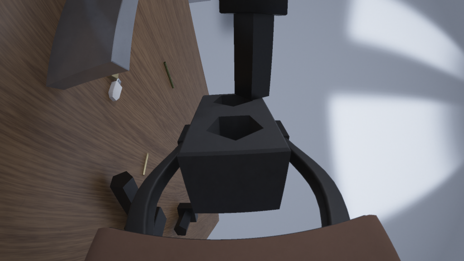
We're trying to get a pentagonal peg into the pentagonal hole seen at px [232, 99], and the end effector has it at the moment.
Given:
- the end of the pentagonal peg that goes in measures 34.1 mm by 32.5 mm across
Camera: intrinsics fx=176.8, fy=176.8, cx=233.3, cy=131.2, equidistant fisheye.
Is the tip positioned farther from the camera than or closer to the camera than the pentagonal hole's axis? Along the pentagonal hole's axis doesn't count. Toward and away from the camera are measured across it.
Farther

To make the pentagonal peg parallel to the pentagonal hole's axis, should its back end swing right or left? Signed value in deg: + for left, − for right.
+2

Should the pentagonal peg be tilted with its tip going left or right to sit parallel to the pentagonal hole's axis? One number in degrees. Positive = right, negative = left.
+2

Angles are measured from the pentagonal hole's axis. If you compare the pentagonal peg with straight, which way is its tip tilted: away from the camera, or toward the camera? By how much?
Away from the camera, 8 degrees

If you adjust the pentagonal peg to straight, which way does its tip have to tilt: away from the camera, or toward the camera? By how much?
Toward the camera, 8 degrees

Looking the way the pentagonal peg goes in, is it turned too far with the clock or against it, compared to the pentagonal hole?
With it

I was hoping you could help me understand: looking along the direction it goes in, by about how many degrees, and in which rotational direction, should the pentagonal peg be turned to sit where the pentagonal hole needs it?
9° counterclockwise
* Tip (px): (252, 92)
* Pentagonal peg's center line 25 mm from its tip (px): (252, 69)
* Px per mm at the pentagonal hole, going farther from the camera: 0.3
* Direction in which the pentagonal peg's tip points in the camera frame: [0.01, 0.80, 0.60]
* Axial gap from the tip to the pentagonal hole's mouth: 3.0 mm
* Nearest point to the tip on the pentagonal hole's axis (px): (232, 96)
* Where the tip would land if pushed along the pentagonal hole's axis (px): (252, 95)
